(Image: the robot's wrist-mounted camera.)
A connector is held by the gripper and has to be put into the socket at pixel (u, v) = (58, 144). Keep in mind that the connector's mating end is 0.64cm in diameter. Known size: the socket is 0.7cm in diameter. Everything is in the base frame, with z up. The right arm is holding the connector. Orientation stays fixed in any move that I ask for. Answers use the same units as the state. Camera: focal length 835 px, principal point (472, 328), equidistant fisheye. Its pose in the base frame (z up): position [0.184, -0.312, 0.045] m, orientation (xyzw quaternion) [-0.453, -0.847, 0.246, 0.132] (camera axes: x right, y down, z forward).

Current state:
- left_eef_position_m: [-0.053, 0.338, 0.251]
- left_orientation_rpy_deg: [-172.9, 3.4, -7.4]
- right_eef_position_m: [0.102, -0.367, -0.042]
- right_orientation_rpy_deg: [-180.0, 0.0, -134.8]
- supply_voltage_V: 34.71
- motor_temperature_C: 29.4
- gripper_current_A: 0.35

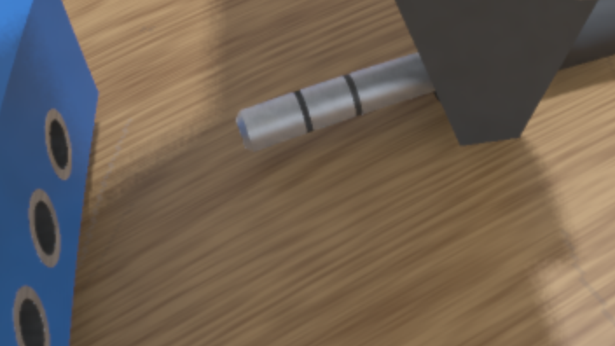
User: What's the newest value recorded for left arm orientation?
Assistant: [-172.9, 3.4, -7.4]
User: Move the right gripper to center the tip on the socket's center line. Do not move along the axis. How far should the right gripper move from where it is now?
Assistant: [0.004, 0.004, 0.010]
